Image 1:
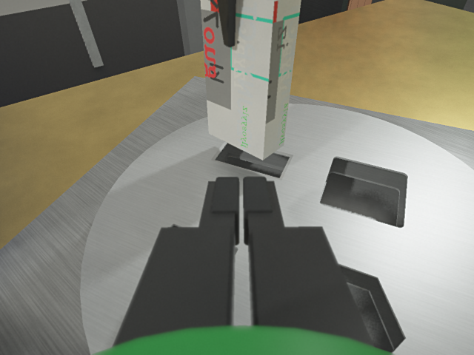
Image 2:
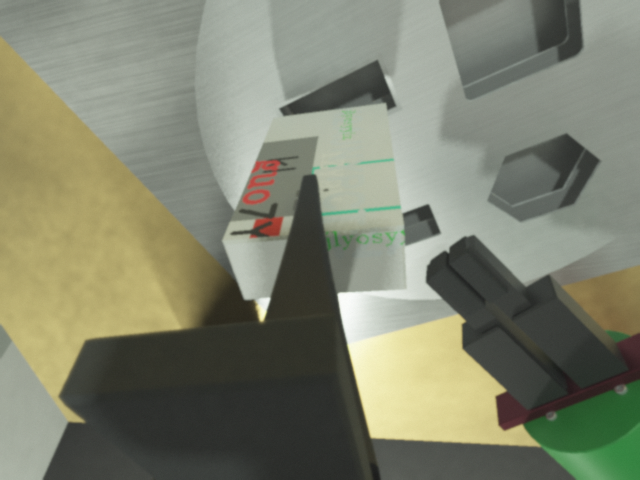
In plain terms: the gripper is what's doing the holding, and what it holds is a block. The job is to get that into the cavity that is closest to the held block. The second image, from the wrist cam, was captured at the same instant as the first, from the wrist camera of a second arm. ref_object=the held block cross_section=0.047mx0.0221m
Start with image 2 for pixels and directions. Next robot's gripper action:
Tilt the block's back end 3.4 degrees right and 5.4 degrees away from the camera, pivoting on its tip. Roll it 17.6 degrees counterclockwise, as seen from its back end. Move the block 2.8 mm right and 4.1 mm towards the camera. Then guide it straight in.
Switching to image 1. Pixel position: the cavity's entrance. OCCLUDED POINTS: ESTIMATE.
(252, 157)
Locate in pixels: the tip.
(245, 140)
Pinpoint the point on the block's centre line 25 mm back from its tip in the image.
(246, 105)
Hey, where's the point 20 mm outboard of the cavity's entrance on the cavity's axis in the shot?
(252, 134)
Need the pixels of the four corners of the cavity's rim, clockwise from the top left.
(228, 140), (290, 156), (279, 177), (214, 159)
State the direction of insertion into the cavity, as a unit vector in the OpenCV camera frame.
[0.03, 0.71, 0.71]
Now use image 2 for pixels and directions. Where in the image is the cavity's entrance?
(337, 108)
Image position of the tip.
(332, 134)
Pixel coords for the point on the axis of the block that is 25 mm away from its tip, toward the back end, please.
(329, 161)
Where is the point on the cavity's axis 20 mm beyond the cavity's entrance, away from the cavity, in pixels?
(338, 130)
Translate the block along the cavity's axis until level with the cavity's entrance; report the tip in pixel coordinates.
(331, 117)
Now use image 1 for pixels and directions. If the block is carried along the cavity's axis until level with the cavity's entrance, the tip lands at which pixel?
(245, 158)
